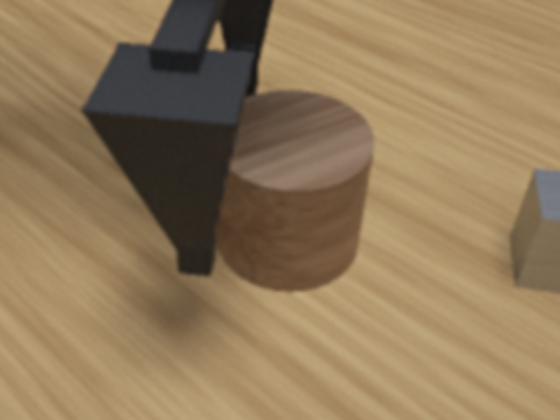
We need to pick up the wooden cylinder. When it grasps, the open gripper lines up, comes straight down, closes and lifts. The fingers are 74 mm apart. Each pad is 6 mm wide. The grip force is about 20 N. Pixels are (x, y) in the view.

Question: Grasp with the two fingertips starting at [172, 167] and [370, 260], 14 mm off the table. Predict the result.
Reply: It's held firmly, and lifts cleanly.
